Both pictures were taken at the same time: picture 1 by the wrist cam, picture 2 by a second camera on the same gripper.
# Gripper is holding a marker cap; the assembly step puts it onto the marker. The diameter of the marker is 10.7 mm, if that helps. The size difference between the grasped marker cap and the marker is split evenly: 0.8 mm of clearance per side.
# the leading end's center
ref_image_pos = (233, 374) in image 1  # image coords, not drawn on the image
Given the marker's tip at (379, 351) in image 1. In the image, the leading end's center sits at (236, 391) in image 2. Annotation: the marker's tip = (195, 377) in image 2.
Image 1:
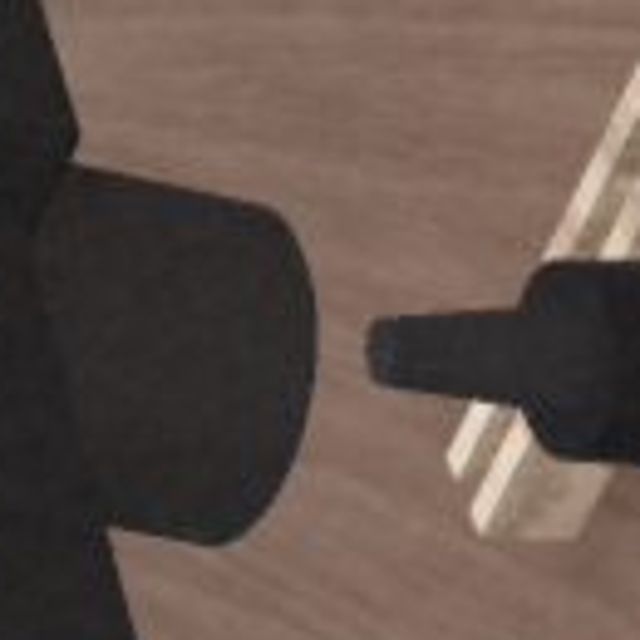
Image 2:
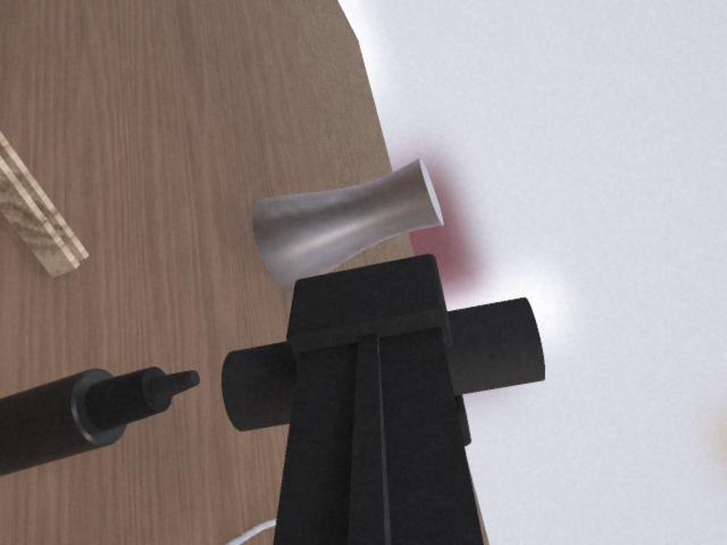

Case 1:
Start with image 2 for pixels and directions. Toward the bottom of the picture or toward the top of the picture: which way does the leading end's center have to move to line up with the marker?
Up
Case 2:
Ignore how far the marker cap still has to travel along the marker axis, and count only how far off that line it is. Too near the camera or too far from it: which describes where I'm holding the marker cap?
Too near the camera.
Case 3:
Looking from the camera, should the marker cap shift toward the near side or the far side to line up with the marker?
Far side
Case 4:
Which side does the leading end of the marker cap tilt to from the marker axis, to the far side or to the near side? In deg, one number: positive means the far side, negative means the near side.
-8
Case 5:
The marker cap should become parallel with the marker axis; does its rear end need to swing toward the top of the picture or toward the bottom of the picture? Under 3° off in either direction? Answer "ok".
Up
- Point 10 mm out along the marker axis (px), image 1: (177, 343)
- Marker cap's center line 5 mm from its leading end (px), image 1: (131, 352)
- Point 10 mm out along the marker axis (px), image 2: (238, 364)
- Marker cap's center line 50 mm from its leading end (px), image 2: (493, 345)
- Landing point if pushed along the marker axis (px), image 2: (195, 403)
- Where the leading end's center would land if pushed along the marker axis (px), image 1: (430, 381)
